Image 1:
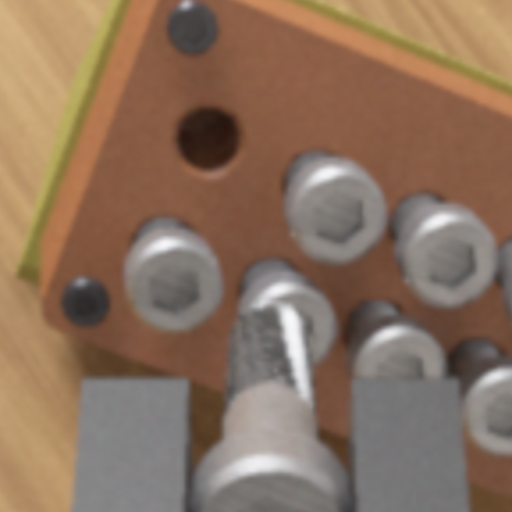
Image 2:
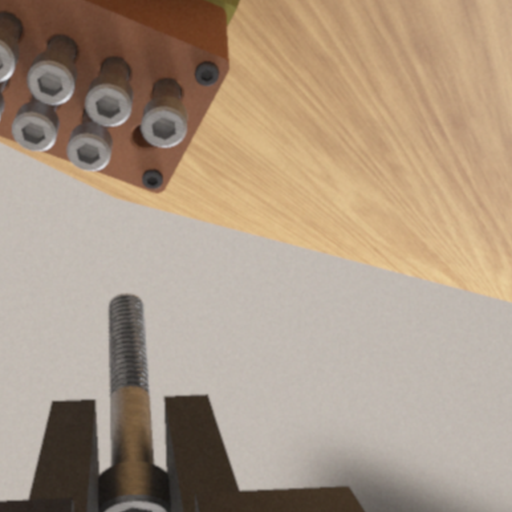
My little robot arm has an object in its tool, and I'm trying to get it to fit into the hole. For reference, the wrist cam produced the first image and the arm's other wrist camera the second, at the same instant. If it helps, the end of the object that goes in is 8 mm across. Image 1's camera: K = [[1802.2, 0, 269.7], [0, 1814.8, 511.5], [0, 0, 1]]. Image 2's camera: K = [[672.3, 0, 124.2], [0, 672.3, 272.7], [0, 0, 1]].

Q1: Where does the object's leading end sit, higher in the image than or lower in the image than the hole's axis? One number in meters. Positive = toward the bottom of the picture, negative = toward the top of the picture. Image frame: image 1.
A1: 0.0044
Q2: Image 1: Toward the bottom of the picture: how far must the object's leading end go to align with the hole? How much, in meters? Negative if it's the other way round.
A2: -0.0044
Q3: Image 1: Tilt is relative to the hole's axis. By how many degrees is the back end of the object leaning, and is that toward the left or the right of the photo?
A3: 7°, toward the left.
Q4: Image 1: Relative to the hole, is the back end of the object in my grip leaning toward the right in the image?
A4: No
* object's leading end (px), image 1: (270, 339)
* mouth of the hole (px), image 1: (209, 140)
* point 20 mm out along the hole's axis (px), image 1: (222, 172)
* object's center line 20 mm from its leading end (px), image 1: (270, 407)
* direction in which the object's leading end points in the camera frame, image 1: [0.00, -0.38, 0.92]
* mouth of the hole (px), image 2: (145, 137)
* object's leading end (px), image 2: (125, 305)
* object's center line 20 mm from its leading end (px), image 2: (129, 377)
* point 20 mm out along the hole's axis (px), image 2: (141, 175)
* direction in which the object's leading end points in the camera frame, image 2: [-0.03, -0.69, 0.73]
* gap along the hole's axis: 0.0757 m
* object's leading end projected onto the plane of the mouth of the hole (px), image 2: (147, 124)
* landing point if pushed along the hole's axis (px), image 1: (206, 173)
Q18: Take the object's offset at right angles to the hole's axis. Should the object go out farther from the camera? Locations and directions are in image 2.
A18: Yes
